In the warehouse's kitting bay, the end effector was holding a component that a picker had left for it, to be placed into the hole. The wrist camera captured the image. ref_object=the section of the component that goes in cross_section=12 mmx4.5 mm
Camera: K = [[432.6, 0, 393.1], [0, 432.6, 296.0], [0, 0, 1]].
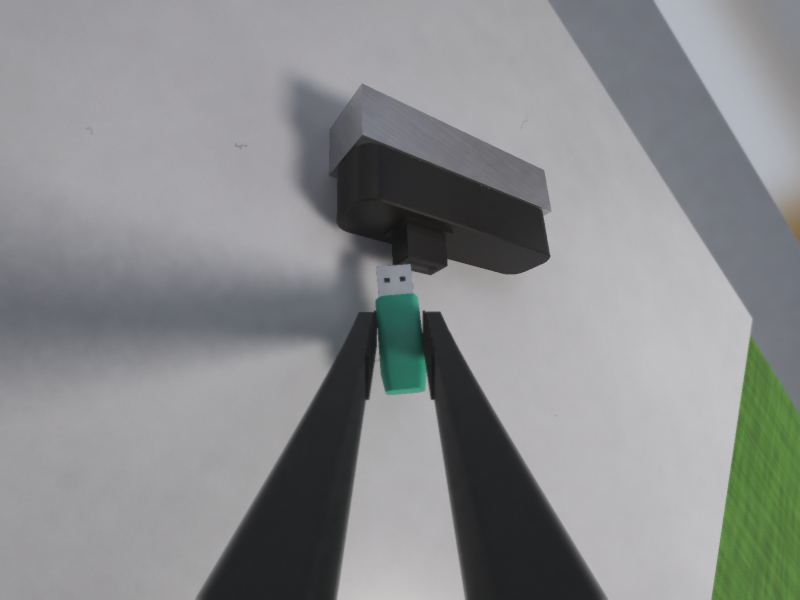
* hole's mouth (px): [420, 266]
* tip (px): [393, 268]
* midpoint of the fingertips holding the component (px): [399, 327]
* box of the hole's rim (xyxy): [401, 260, 438, 272]
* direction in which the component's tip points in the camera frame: [-0.09, -0.90, 0.42]
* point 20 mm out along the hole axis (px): [423, 319]
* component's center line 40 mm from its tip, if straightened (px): [397, 383]
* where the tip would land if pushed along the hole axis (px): [393, 261]
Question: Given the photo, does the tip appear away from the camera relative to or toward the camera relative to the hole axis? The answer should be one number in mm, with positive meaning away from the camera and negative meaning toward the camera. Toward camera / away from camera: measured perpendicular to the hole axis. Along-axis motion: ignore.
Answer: -5.4
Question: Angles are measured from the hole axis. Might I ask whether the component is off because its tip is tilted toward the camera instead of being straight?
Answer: No
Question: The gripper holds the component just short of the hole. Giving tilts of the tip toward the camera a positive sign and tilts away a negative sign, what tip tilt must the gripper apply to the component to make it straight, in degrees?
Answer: +5°
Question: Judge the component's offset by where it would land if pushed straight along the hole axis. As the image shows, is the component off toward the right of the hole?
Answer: No
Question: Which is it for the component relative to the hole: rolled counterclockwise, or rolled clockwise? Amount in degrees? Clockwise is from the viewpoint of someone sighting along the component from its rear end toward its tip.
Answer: counterclockwise, 34°
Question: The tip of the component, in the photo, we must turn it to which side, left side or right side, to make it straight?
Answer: right
